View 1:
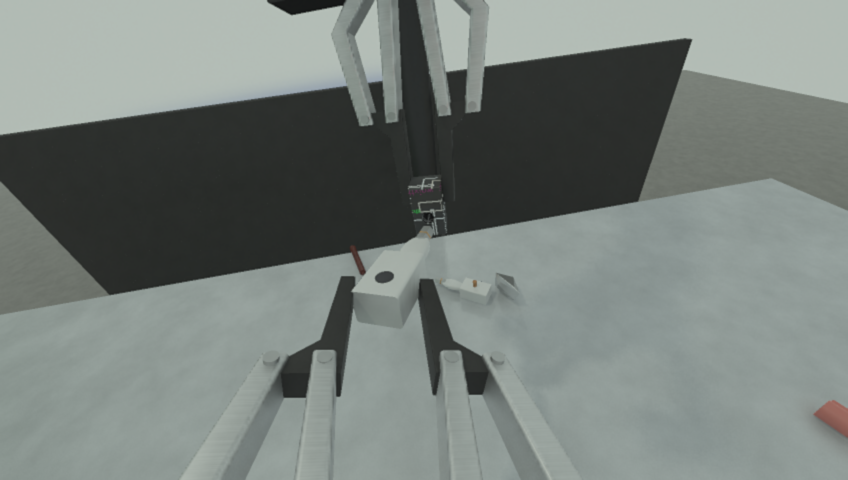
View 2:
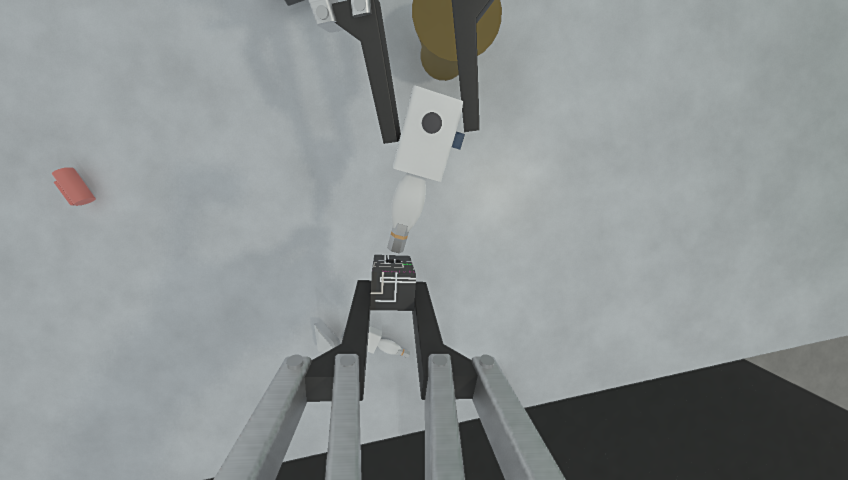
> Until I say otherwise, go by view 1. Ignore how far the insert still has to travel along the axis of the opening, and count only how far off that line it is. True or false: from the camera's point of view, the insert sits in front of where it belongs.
False
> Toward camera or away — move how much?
6.4 mm toward the camera.
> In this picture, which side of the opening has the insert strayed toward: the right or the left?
It has strayed toward the right.
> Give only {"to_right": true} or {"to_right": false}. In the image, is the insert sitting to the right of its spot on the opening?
{"to_right": true}
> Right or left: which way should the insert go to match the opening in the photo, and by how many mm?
Left, 1.0 mm
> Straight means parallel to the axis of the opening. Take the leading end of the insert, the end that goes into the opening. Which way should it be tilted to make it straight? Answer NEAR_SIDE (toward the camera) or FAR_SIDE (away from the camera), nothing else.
NEAR_SIDE
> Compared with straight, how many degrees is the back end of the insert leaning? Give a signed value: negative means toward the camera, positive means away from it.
-4°
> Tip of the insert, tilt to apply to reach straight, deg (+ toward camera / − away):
4°
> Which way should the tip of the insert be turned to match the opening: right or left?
Left
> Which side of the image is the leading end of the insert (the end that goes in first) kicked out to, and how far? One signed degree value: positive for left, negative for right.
-13°
